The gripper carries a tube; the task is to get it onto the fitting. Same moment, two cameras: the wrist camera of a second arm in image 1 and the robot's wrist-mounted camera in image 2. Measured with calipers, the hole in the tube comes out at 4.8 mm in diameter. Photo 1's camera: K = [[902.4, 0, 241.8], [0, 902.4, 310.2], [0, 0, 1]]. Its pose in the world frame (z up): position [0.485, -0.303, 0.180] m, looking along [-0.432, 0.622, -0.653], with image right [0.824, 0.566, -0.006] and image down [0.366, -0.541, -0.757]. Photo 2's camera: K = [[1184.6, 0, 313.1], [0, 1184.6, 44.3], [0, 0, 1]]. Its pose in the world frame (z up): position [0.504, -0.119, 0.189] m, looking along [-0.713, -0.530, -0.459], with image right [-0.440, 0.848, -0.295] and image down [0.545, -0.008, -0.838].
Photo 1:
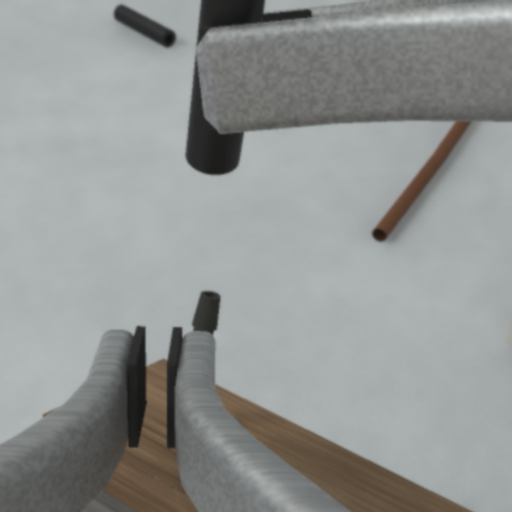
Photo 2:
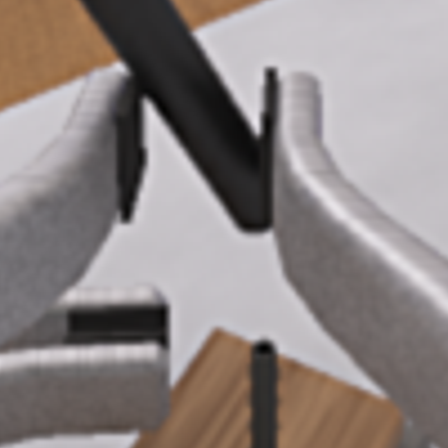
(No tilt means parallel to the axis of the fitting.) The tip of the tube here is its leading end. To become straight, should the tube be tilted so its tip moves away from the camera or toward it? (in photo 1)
It should be tilted so its tip moves toward the camera.
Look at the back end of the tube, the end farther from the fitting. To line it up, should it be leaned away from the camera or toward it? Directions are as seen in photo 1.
Away
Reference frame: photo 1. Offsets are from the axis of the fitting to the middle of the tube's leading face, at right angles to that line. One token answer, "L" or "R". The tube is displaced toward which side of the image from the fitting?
L
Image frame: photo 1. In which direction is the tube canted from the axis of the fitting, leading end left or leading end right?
Right
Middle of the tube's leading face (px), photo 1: (212, 158)
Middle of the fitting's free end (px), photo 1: (210, 294)
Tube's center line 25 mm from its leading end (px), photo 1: (230, 16)
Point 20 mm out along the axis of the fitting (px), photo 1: (233, 180)
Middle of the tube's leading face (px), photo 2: (265, 210)
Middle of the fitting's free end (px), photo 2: (264, 348)
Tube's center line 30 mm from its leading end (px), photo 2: (151, 37)
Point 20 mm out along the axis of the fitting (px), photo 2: (264, 248)
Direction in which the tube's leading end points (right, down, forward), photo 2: [0.40, 0.72, 0.56]
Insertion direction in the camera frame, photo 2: [-0.03, 0.79, 0.62]
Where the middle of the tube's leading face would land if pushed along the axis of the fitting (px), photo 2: (265, 325)
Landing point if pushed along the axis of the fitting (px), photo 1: (187, 289)
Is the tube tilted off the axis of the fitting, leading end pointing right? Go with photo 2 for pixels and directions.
Yes
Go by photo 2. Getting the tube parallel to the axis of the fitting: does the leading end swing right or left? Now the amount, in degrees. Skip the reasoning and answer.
Left, 25°
